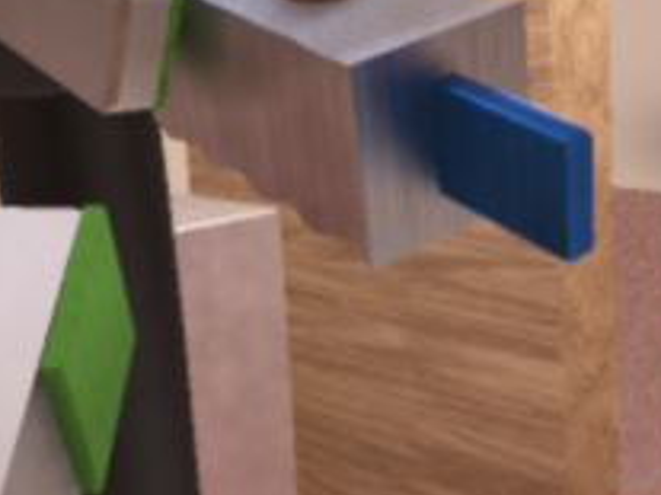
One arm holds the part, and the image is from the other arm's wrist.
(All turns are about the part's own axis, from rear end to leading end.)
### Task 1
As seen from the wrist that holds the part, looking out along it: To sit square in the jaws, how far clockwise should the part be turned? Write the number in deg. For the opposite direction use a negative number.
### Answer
-14
